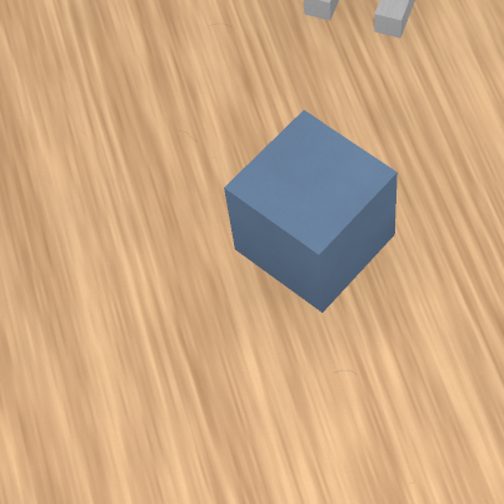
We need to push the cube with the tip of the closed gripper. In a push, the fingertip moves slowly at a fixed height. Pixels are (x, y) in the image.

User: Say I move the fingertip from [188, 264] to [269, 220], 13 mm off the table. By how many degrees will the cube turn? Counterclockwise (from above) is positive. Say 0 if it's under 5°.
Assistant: -20
